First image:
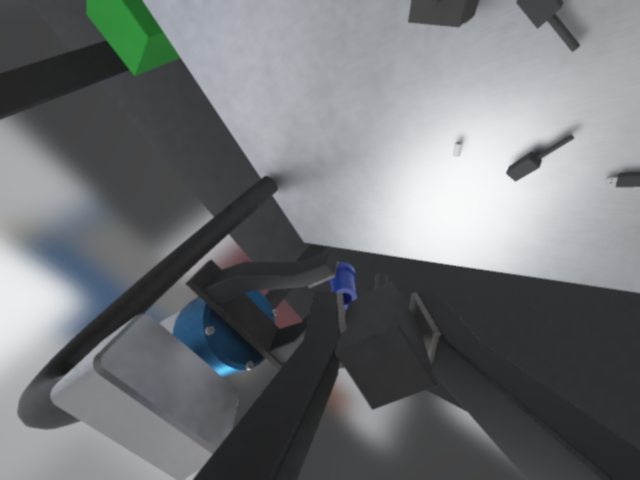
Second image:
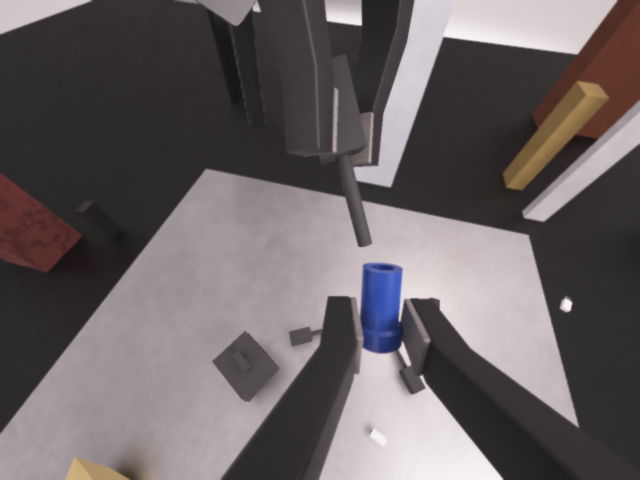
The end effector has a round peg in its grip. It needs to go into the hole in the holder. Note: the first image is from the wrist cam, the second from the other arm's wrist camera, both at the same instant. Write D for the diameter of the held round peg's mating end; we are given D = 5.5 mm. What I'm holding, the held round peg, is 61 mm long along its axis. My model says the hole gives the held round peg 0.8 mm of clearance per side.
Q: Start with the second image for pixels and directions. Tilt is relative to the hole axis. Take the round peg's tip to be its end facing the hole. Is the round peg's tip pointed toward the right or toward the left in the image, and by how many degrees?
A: Toward the right, 17°
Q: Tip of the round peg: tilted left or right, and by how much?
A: Right by 17°
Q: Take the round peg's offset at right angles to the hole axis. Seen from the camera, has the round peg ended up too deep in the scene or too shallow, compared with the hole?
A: Too deep
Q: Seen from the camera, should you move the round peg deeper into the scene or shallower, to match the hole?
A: Shallower
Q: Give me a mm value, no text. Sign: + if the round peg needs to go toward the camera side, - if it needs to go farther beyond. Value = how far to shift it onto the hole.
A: 19.7
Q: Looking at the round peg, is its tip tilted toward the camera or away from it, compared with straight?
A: away
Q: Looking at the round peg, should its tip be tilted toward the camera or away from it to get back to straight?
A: toward
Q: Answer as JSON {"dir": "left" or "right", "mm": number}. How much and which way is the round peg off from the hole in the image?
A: {"dir": "left", "mm": 6.1}
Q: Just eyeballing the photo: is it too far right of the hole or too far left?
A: It's too far left.
